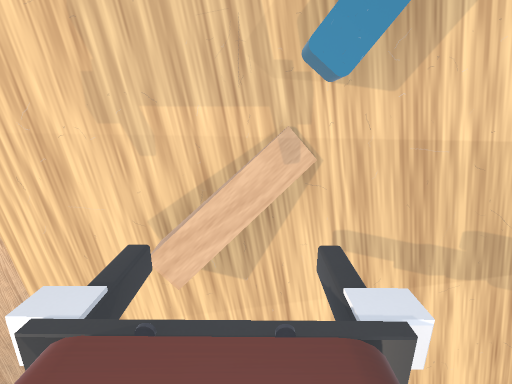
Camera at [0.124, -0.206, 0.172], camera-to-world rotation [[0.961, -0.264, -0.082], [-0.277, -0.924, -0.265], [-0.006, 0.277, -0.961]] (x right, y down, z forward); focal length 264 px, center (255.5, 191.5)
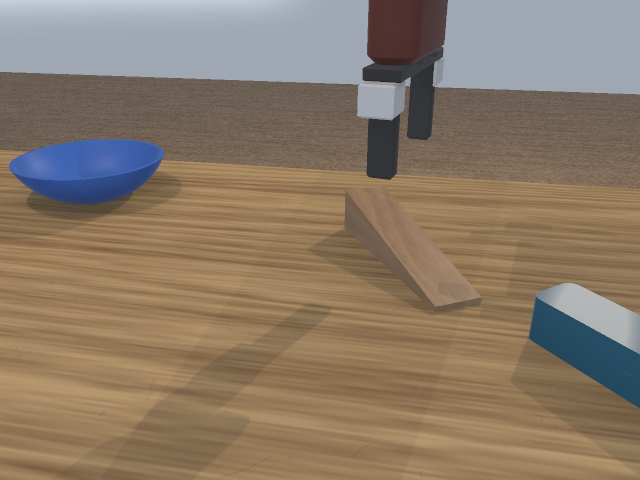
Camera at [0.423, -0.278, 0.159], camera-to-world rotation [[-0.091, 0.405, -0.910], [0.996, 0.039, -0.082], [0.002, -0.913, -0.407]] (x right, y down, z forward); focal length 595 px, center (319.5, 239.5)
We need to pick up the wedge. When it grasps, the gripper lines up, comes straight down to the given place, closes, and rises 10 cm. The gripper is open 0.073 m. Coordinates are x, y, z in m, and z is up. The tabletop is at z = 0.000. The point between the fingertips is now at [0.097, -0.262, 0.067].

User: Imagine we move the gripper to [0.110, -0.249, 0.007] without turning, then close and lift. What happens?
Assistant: It slips out of the fingers as they lift.

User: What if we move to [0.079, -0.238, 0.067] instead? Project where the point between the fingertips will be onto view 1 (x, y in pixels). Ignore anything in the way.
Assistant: [177, 219]

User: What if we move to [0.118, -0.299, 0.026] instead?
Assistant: [288, 266]

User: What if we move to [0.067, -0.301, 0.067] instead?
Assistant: [200, 340]

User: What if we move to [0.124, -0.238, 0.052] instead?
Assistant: [276, 183]
